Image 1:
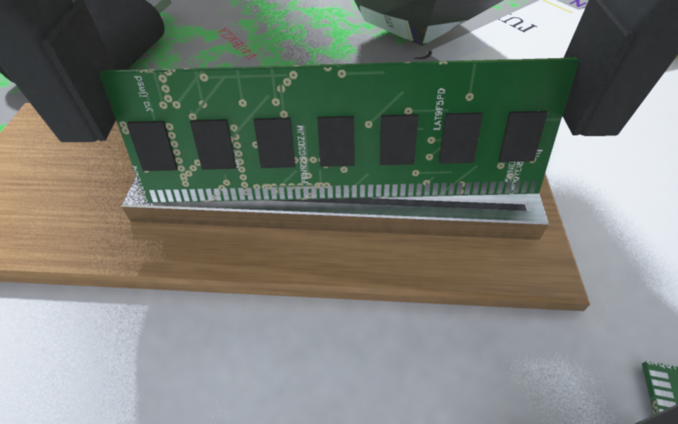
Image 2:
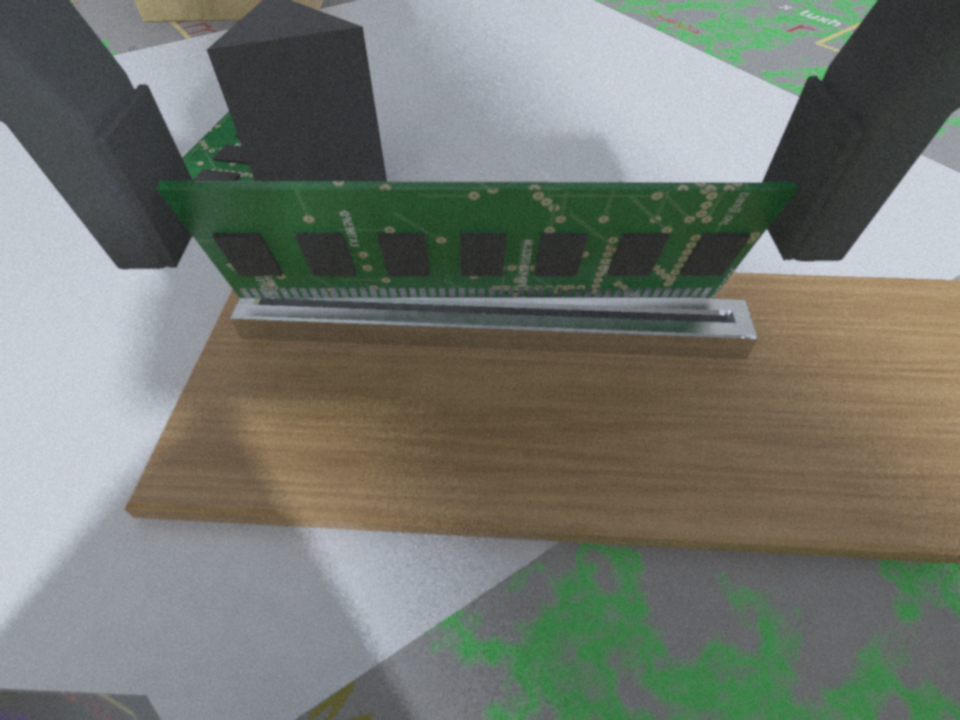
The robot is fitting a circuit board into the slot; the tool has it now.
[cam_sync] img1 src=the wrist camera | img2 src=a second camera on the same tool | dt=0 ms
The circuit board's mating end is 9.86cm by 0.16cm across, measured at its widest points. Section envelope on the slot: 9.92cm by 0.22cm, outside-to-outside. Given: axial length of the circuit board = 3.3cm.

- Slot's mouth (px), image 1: x=331, y=197
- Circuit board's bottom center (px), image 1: x=341, y=197
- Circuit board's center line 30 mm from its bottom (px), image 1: x=337, y=79
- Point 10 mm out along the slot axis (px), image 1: x=330, y=170
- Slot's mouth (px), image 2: x=490, y=307
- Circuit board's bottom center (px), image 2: x=478, y=295
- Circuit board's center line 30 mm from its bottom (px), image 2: x=479, y=197
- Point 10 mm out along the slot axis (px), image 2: x=490, y=271
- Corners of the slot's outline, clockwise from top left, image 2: x=268, y=295, x=719, y=312, x=722, y=320, x=265, y=303
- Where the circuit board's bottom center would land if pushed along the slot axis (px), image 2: x=478, y=302
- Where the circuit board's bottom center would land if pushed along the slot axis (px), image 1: x=341, y=202

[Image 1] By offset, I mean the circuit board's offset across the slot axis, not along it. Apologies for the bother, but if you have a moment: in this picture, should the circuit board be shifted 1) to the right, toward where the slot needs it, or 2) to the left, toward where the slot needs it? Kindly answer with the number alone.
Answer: 2

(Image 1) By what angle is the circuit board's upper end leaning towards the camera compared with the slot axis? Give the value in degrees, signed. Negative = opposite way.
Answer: -15

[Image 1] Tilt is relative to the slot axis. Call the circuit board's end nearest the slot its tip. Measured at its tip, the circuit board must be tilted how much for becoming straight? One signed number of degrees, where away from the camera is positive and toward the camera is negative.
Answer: +15°

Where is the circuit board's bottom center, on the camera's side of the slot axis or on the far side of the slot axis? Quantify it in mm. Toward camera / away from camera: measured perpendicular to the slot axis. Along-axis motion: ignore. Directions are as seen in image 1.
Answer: Camera's side, 1.7 mm

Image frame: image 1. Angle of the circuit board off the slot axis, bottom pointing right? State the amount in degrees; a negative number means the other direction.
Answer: 1

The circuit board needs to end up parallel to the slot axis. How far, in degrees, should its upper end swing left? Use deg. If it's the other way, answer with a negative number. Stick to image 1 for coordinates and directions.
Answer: -1

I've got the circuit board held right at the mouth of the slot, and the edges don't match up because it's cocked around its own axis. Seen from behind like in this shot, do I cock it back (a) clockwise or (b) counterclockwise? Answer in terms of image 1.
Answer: a

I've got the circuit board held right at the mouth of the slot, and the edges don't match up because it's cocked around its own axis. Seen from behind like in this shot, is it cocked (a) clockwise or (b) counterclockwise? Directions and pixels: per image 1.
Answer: b
